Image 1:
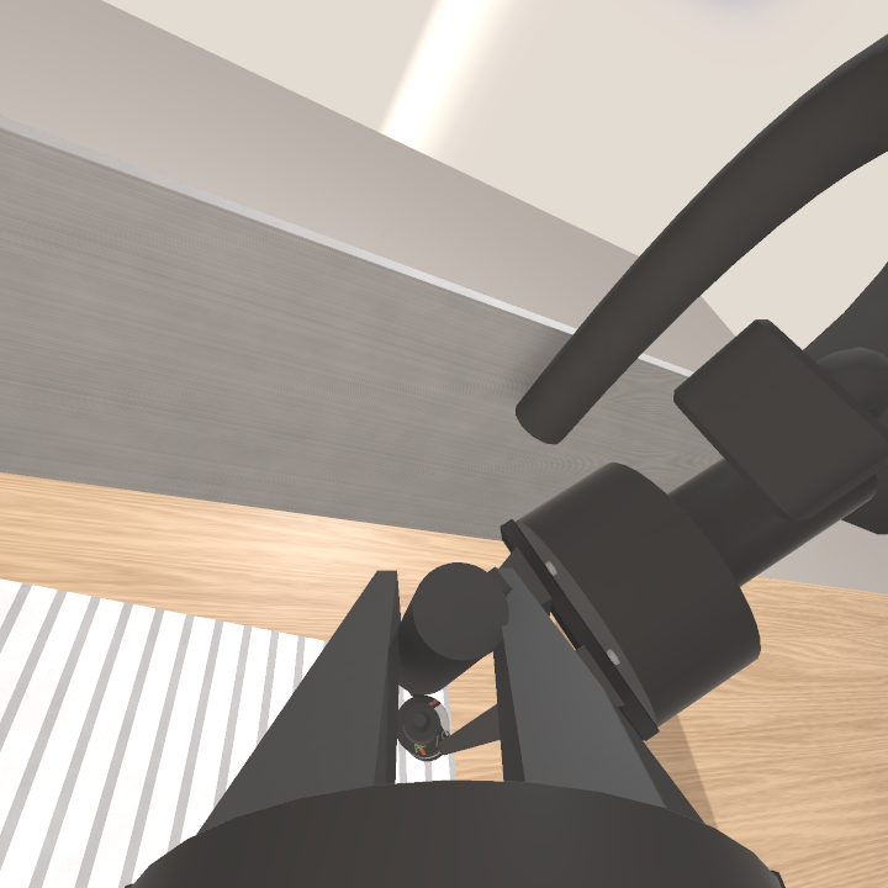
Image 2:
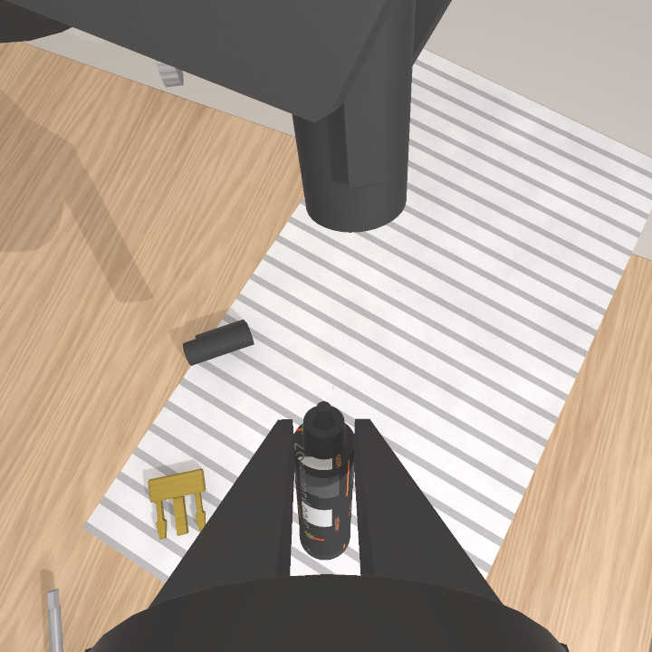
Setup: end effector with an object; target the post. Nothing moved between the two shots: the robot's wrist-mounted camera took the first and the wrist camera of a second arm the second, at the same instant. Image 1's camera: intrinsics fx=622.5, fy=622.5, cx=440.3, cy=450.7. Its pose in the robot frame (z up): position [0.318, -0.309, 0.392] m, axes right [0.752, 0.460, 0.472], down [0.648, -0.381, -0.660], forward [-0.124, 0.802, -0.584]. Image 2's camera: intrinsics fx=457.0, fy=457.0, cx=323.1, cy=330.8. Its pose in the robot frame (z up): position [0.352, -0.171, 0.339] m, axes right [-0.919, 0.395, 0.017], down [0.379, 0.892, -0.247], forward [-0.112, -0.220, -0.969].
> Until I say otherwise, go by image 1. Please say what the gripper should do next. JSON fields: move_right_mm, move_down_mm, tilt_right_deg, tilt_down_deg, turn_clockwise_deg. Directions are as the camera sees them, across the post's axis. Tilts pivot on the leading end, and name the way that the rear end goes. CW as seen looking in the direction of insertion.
{"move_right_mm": -3.3, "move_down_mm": 8.9, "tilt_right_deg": -10, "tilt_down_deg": 0, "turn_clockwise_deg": 0}
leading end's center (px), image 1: (422, 657)
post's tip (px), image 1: (420, 720)
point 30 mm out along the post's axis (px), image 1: (415, 710)
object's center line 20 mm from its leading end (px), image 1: (436, 640)
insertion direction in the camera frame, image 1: [0.01, 0.47, 0.88]
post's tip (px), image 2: (323, 406)
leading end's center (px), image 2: (355, 202)
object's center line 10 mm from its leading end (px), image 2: (352, 148)
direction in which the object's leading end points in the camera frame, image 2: [0.10, 0.64, 0.76]
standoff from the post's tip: 65 mm
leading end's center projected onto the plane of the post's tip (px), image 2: (346, 427)
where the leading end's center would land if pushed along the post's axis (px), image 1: (430, 691)
